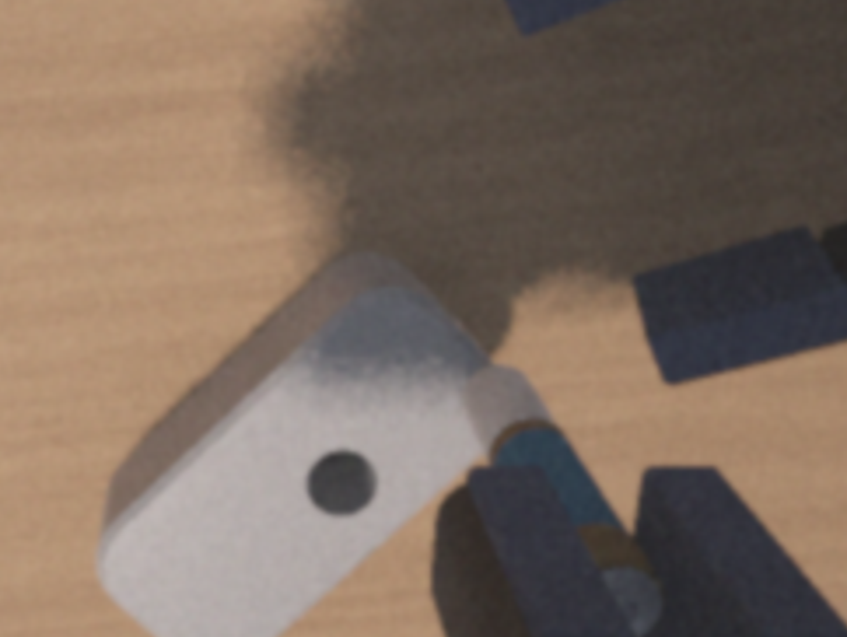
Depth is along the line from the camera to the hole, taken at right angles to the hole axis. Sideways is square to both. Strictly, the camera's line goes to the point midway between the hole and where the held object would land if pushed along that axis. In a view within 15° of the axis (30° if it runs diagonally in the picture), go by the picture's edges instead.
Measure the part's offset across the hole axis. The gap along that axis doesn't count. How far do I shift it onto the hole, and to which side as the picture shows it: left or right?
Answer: 25.9 mm to the left
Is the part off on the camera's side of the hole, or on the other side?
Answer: the camera's side
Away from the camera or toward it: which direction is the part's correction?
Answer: Away from the camera.
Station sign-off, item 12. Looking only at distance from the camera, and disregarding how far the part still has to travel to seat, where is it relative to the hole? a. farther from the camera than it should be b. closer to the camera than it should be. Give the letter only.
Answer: b
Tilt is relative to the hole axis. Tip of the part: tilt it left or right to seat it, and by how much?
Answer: Left by 3°
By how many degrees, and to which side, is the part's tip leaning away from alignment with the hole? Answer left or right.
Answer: 3 degrees, right
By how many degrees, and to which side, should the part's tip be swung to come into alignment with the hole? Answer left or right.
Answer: 3 degrees, left
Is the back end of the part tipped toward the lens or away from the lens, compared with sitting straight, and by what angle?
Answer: Away from the lens, 6°
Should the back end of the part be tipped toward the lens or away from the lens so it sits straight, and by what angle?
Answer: Toward the lens, 6°
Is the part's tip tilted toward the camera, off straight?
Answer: Yes.
